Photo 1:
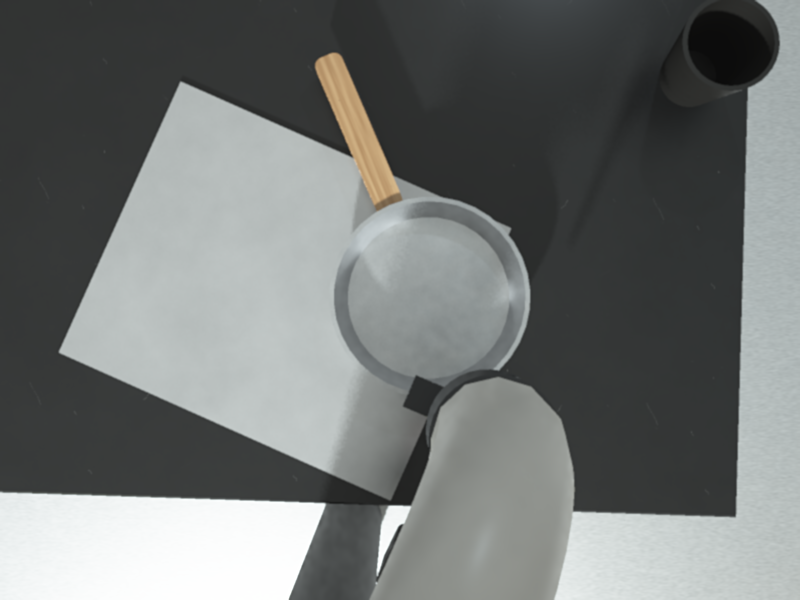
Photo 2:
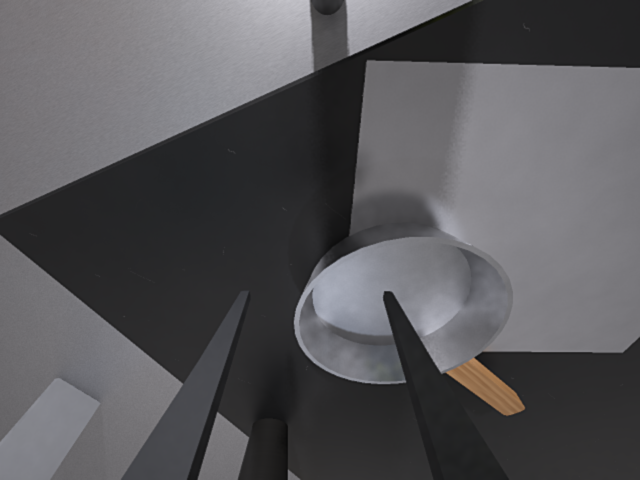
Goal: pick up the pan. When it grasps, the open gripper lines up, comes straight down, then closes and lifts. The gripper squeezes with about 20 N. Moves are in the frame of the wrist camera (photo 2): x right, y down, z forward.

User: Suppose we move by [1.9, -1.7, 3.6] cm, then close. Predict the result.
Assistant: It swings in the fingers, since they grip too far from its center of mass.

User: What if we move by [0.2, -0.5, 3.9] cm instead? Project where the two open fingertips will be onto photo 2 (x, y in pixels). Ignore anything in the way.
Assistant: [270, 273] and [371, 274]

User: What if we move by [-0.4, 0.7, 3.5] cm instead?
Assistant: [259, 292] and [362, 293]

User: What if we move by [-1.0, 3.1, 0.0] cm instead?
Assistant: [229, 358] and [362, 358]

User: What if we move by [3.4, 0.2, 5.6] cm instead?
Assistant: [320, 279] and [411, 279]

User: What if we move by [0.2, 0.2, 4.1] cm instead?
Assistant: [271, 284] and [371, 284]

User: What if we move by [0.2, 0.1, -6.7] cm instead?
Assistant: [179, 362] and [467, 362]

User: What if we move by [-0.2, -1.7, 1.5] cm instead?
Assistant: [254, 257] and [373, 257]
